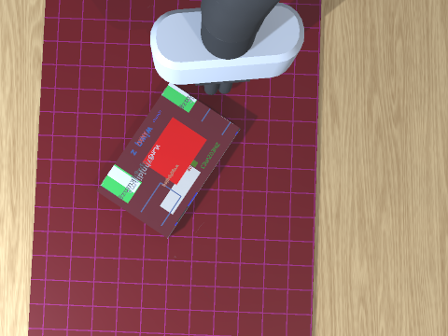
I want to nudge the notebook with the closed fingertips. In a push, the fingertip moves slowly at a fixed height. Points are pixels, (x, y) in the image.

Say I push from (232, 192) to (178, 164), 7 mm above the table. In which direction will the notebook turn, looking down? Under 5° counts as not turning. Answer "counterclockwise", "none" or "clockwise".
none
